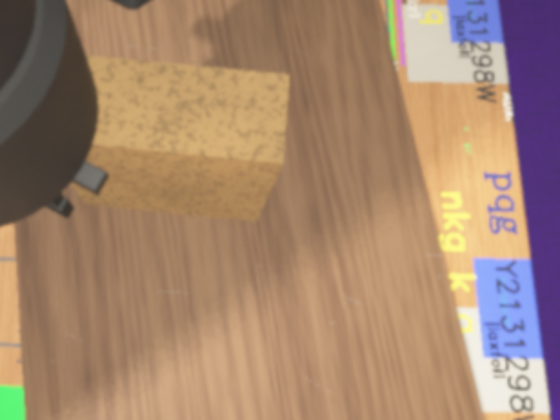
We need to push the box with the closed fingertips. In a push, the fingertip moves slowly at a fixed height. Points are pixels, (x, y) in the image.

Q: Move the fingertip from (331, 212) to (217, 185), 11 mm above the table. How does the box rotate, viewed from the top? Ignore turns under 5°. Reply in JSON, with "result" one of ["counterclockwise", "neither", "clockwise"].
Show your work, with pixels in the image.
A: In the image, it goes mostly left.
The center of mass is at (170, 149). Projected to the push's height, it's at (173, 174).
The push's line passes through the center of mass.
Pushing left, through the center of mass, slides it with almost no turn.
Answer: {"result": "neither"}
